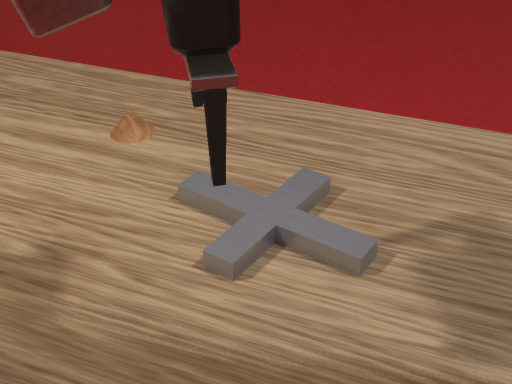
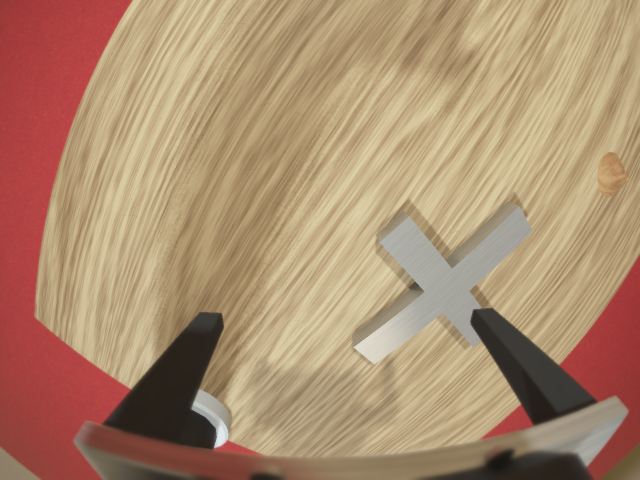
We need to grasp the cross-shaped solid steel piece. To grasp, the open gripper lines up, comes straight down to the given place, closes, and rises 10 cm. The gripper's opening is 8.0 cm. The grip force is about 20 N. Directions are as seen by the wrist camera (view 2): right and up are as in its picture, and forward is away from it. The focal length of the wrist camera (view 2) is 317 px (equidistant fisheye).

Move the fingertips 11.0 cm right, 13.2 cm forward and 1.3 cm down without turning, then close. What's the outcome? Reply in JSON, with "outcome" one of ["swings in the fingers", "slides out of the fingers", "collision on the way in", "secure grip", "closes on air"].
{"outcome": "collision on the way in"}

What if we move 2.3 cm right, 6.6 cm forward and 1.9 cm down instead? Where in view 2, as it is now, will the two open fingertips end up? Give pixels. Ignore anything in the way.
[306, 325] and [453, 320]

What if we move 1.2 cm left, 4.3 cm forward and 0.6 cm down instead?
[226, 307] and [403, 307]

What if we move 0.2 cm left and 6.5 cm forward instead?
[257, 288] and [412, 287]

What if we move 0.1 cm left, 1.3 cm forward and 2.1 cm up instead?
[228, 251] and [455, 251]
